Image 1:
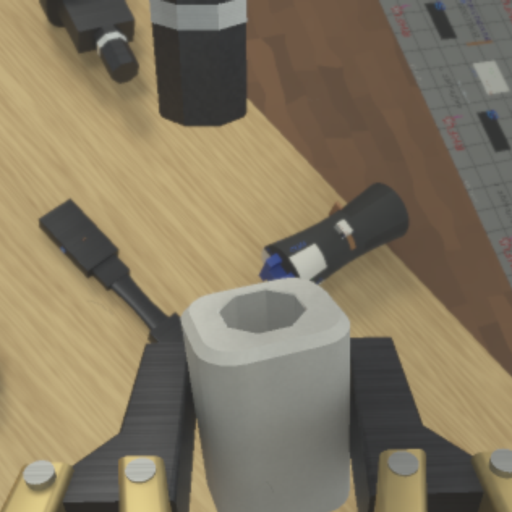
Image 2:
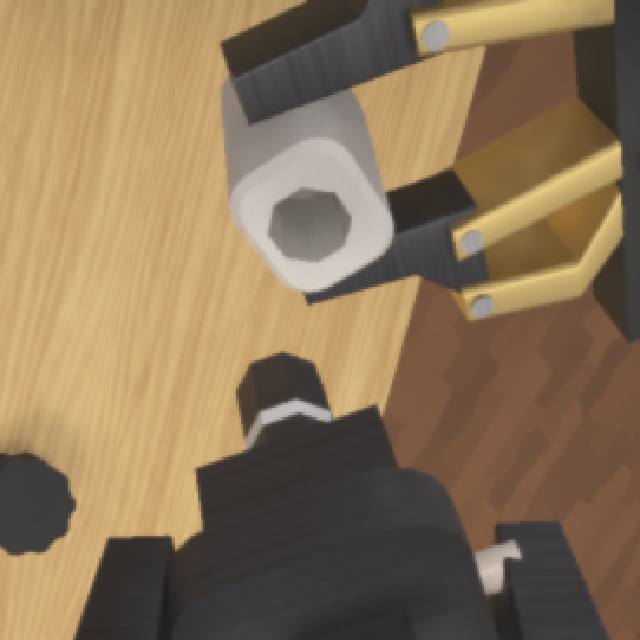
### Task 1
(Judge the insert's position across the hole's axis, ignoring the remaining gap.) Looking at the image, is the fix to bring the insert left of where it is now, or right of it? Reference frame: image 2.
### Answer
The fix is to bring it right.

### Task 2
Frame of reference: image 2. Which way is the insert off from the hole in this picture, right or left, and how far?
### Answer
Left, 9 mm

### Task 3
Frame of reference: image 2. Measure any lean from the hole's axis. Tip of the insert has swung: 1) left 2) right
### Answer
1

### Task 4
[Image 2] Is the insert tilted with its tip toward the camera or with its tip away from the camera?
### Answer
It's tilted 5° with its tip away from the camera.

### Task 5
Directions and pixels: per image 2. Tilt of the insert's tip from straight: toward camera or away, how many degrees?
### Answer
Away, 5°

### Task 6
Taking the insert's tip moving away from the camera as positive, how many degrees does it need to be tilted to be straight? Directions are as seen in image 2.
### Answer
-5°

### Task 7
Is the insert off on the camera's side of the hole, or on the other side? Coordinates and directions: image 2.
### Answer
the other side
